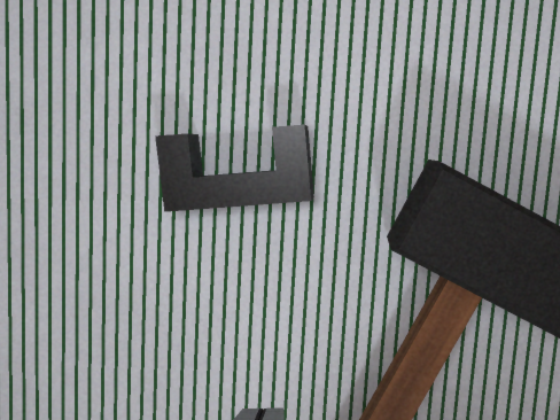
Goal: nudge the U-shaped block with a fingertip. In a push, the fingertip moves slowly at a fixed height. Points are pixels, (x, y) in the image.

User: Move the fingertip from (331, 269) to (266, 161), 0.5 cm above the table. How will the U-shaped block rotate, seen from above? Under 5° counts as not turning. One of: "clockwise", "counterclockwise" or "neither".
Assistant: counterclockwise
